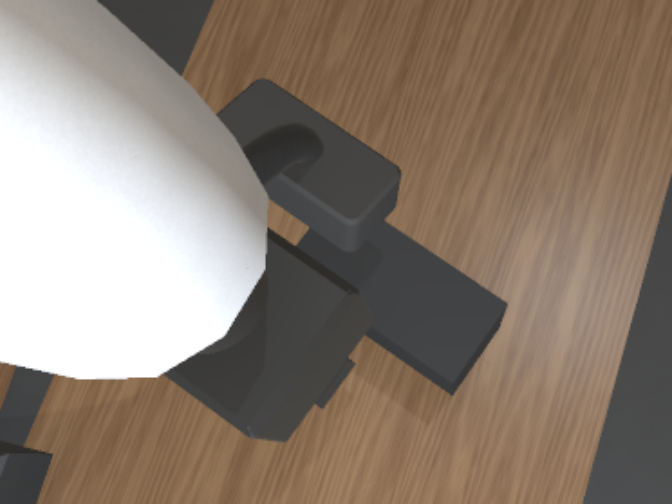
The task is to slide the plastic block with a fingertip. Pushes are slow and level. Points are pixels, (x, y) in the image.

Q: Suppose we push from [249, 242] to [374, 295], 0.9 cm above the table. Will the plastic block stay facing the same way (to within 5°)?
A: Yes

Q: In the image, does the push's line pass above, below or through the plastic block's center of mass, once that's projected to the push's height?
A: Through it

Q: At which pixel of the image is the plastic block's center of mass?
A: [398, 298]
